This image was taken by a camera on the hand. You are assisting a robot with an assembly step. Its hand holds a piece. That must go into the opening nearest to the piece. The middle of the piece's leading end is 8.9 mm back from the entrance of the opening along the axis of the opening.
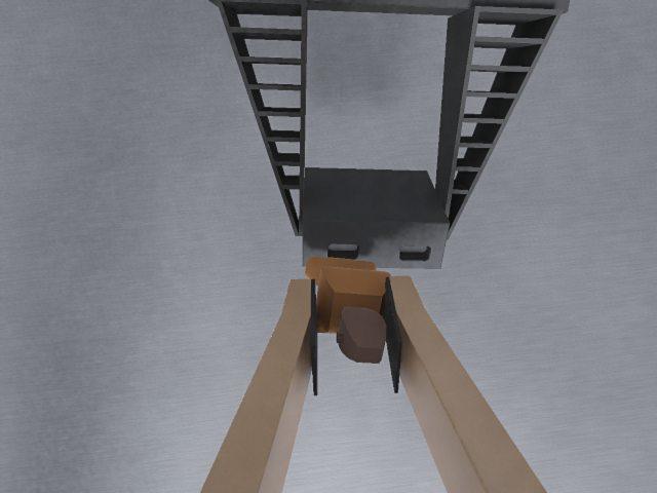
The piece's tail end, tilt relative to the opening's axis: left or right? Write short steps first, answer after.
Tip at [338, 263]
50 mm back along its center line: [361, 331]
If it were straight, that would be at [344, 360]
The difference has a component of 17.9 px right
At about 3.38 px/mm, that's 17.9 / 3.38 = 5.3 mm
Its tail end leans asin(5.3 / 50) = 6° that way, so its tip points left
Final answer: right

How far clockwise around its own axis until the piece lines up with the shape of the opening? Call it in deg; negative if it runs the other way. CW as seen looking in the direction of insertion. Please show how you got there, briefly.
Across its tip, its midline runs from [326, 262] to [350, 265]
Matched to the opening, that would run from [326, 264] to [350, 263]
So it's rolled about 7° clockwise
Final answer: -7

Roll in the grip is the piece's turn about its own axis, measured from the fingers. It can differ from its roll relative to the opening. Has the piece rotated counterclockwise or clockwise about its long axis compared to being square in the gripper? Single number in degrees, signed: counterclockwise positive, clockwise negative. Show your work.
Across its tip, its midline runs from [326, 262] to [350, 265]
Square in the fingers, that would run from [326, 264] to [350, 263]
So it's rolled about 10° clockwise
Final answer: -10

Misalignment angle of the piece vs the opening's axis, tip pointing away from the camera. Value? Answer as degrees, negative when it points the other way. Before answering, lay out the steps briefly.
If it were straight, the piece would be seen about 35° from end-on
It's seen about 24° from end-on
Its tail end leans 35 - 24 = 11° toward the camera, so its tip points away from the camera
Final answer: 11
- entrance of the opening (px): [343, 252]
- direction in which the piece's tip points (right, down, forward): [-0.11, -0.36, 0.93]
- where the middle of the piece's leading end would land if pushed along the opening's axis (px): [338, 251]
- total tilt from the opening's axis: 13 deg
